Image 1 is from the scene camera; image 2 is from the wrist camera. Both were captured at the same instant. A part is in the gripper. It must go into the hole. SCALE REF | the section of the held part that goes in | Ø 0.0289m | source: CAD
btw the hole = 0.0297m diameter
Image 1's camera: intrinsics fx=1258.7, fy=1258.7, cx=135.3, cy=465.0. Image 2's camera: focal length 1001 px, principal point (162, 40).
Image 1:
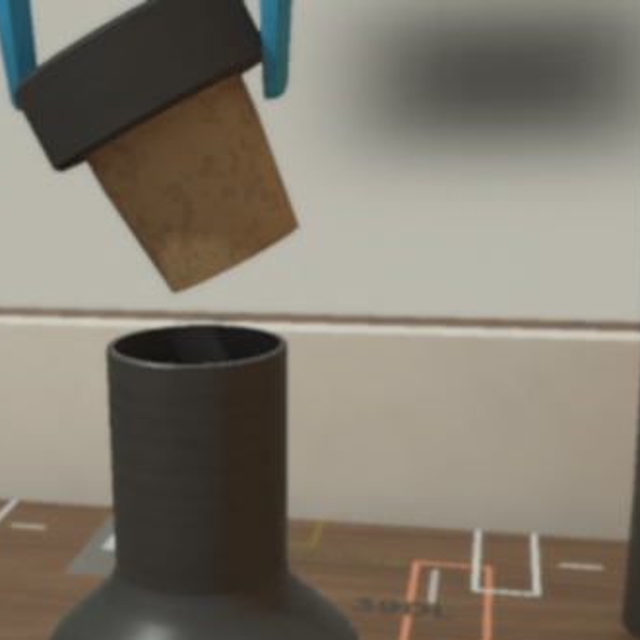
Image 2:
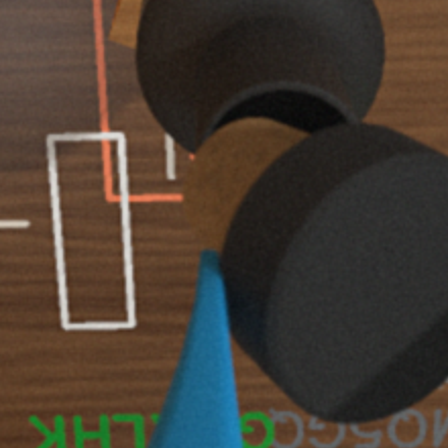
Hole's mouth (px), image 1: (196, 343)
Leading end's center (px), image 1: (235, 259)
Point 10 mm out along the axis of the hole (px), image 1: (195, 287)
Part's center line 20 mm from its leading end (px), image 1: (180, 152)
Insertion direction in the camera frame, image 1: [0.04, 0.95, 0.32]
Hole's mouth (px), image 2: (282, 163)
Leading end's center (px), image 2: (244, 184)
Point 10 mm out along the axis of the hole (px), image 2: (287, 186)
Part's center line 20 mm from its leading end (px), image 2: (308, 231)
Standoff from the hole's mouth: 15.7 mm
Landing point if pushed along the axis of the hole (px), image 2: (240, 147)
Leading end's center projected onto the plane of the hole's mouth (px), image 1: (236, 349)

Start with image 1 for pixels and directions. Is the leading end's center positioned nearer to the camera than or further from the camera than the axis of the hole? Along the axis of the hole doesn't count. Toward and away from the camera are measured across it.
Nearer

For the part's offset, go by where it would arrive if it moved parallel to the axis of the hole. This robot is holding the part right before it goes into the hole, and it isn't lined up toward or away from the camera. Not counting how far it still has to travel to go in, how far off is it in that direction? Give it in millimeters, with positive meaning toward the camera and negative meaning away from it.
+5.0 mm

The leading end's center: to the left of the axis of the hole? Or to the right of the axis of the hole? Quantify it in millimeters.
6.9 mm right

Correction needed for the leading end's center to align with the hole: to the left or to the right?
Left

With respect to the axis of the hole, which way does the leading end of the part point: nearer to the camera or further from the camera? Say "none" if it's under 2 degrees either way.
Nearer

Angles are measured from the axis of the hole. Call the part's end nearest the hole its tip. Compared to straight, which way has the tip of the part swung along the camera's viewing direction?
Toward the camera

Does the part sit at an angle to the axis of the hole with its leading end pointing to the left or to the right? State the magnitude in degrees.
26 degrees right
